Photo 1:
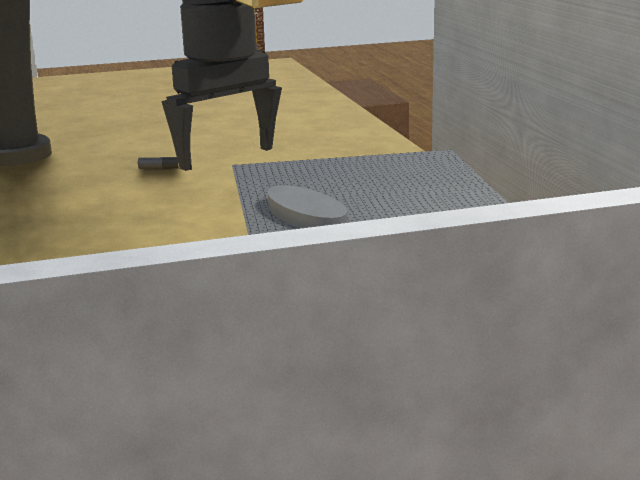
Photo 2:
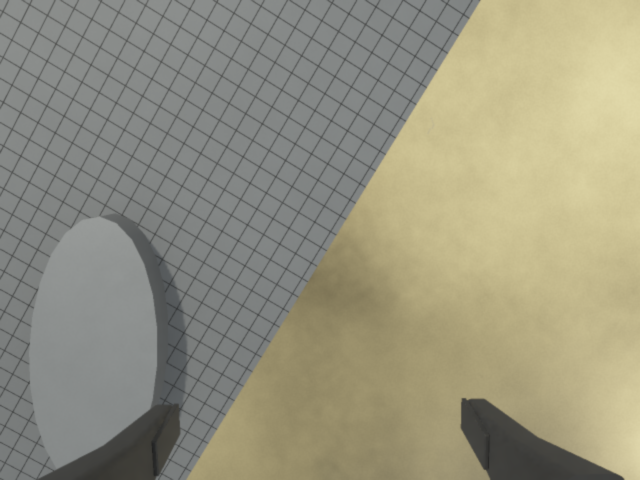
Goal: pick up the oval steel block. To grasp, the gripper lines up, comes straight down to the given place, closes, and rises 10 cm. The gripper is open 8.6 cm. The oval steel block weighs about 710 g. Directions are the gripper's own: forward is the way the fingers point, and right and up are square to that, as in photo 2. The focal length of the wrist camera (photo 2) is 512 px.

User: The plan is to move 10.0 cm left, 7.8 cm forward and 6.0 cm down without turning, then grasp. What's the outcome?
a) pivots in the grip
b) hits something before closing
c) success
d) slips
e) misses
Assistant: d

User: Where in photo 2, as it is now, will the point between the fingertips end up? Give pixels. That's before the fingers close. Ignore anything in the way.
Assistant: [109, 461]
